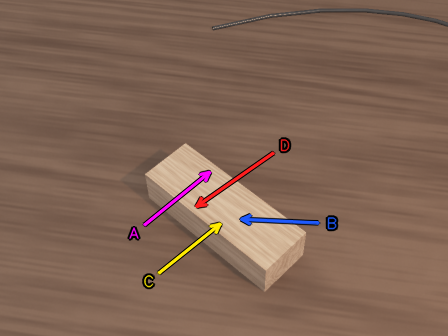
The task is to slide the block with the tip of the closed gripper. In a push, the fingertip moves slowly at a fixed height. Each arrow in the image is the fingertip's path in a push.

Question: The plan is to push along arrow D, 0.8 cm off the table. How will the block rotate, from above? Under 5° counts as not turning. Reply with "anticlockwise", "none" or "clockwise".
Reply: anticlockwise
